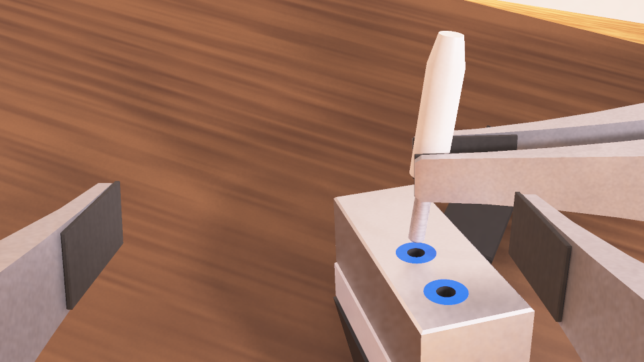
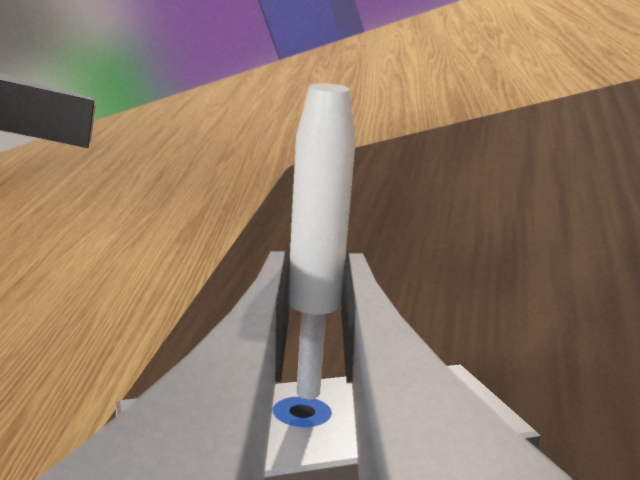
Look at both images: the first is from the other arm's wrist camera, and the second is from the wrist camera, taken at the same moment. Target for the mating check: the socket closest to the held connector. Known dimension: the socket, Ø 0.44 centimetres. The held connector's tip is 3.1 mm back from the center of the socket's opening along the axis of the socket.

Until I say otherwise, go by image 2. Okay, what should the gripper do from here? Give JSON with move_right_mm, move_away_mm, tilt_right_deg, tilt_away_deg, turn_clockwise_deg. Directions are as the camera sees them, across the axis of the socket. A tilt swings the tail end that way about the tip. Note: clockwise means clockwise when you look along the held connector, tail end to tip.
{"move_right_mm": -0.8, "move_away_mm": 0.0, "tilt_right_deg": 0, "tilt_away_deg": 8, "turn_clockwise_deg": 0}
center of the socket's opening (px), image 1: [416, 252]
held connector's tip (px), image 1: [415, 240]
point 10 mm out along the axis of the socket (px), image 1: [416, 217]
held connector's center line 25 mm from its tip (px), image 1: [431, 147]
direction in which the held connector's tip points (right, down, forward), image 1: [-0.09, 0.90, 0.44]
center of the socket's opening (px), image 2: [302, 411]
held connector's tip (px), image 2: [308, 394]
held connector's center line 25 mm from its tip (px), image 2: [317, 260]
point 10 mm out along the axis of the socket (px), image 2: [305, 357]
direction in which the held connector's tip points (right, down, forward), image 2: [-0.06, 0.91, 0.41]
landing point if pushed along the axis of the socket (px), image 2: [307, 411]
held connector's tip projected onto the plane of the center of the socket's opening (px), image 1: [415, 251]
